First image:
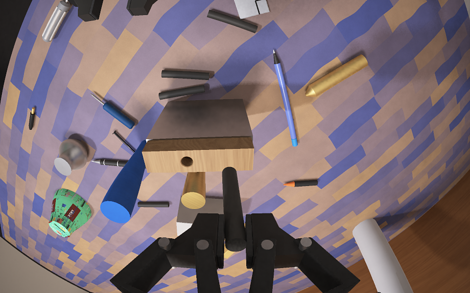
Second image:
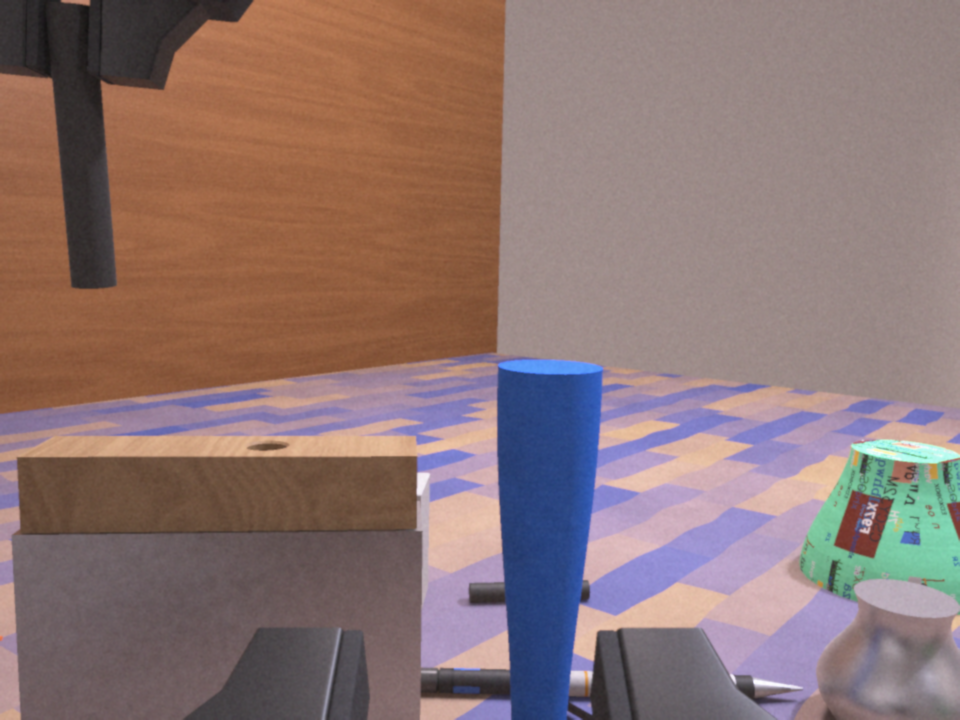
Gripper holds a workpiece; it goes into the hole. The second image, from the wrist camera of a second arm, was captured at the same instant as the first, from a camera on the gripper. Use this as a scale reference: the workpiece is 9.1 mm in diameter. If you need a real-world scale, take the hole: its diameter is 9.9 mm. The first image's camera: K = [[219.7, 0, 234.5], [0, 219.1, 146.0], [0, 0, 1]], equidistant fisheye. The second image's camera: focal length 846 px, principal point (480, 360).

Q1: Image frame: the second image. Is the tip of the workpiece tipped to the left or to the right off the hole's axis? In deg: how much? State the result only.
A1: right, 2 degrees
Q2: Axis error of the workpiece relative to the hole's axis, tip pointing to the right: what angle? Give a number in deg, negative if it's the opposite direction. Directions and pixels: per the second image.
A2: 2
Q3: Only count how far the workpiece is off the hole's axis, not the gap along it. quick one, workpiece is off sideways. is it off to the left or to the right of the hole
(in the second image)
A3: to the left
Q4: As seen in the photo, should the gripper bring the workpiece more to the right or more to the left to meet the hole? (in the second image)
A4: It should bring it more to the right.
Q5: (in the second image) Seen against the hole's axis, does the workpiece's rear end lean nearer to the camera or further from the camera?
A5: nearer
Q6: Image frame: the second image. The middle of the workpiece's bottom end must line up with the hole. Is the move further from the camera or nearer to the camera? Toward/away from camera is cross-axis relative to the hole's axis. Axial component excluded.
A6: further
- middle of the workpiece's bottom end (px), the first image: (229, 173)
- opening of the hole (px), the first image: (187, 161)
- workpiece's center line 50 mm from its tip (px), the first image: (235, 233)
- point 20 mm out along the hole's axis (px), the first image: (184, 177)
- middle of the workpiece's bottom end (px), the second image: (94, 285)
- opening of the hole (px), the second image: (266, 445)
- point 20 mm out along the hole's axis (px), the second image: (265, 365)
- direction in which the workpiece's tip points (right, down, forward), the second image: [-0.02, 0.97, 0.24]
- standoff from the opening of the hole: 40 mm
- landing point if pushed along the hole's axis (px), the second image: (100, 465)
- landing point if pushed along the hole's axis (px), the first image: (227, 140)
